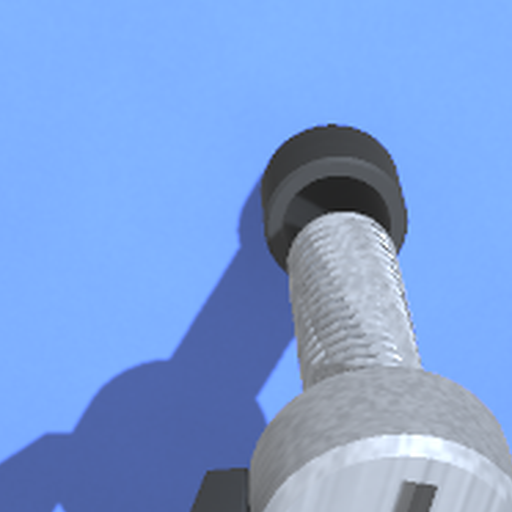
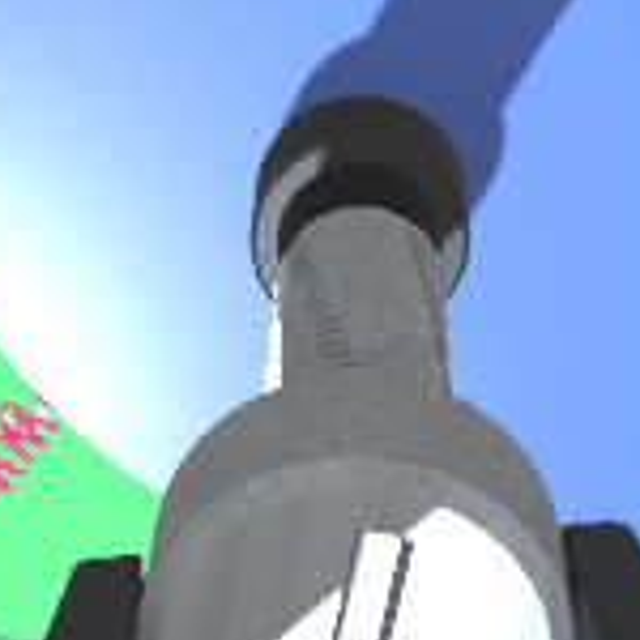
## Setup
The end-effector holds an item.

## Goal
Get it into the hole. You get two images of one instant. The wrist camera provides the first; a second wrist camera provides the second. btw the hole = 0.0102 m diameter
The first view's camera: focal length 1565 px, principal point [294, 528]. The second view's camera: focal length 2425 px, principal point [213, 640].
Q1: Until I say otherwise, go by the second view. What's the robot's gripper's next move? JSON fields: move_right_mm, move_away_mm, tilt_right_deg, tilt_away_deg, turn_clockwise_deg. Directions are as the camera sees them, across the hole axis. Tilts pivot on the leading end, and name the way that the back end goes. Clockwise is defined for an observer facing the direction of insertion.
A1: {"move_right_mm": -0.1, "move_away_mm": 0.1, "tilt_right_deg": 0, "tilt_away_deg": 0, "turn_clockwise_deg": 0}
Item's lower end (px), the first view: [341, 259]
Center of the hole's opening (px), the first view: [336, 226]
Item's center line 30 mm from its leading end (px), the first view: [373, 441]
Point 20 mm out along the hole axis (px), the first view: [354, 331]
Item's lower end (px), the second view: [360, 282]
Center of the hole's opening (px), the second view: [359, 243]
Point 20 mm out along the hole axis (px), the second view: [357, 374]
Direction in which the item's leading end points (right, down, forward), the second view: [0.06, -0.50, 0.87]
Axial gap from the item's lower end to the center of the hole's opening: 7 mm
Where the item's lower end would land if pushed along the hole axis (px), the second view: [360, 242]
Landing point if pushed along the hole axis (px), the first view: [335, 227]
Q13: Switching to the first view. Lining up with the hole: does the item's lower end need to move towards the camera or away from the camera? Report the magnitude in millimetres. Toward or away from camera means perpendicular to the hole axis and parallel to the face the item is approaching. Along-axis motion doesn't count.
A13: 0 mm
